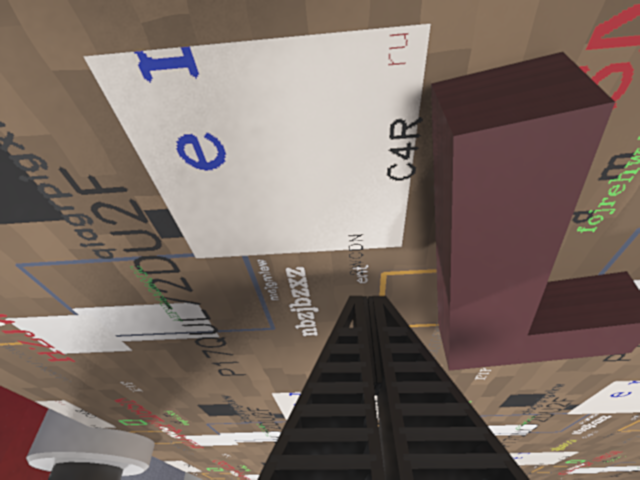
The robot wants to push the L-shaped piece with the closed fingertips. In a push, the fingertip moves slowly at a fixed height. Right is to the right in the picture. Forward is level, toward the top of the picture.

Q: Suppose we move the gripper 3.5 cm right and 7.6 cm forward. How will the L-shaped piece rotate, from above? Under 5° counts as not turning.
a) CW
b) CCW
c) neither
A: a
